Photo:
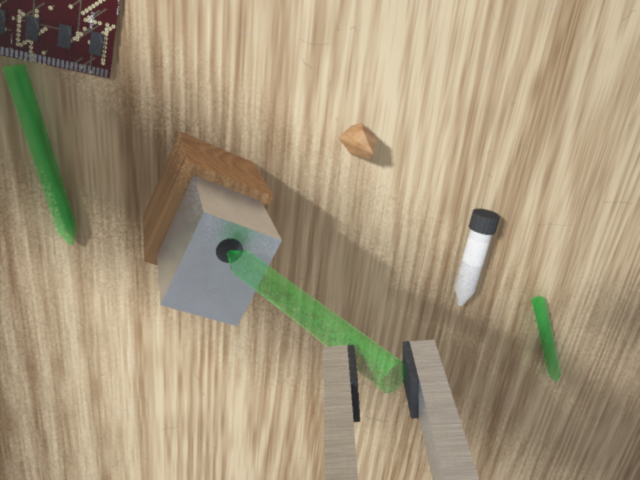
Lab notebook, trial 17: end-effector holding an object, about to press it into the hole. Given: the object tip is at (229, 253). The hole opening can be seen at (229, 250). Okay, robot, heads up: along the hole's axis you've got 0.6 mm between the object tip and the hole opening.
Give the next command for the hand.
Swing the object's back end 21.0° to the left and 5.6° toward the viewer, pivoting on its tip. Shift the object 0.9 mm toward the viewer. Then guide it straight in.
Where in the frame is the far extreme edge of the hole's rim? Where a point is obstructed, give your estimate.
(233, 262)
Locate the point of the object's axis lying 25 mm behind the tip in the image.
(262, 278)
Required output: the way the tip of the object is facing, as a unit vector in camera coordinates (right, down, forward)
[-0.62, -0.37, 0.70]
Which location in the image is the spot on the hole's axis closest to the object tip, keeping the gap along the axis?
(229, 251)
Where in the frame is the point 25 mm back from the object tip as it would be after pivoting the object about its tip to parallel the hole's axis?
(239, 283)
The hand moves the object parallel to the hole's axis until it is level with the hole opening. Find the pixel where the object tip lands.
(229, 252)
